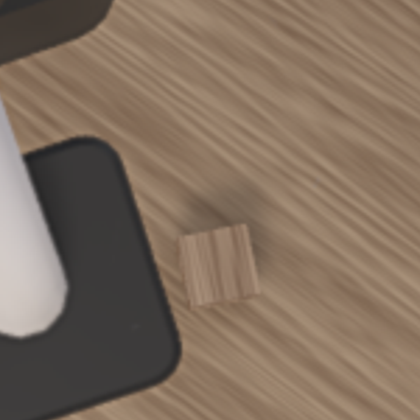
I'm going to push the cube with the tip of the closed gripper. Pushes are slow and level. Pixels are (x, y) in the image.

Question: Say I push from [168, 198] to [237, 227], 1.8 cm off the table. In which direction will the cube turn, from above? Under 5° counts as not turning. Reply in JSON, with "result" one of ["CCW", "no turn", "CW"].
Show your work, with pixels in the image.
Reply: In the image, it goes mostly right.
The center of mass is at [217, 268].
The push's line passes above the center of mass.
Pushing right, above the center of mass, turns it clockwise.
Answer: {"result": "CW"}
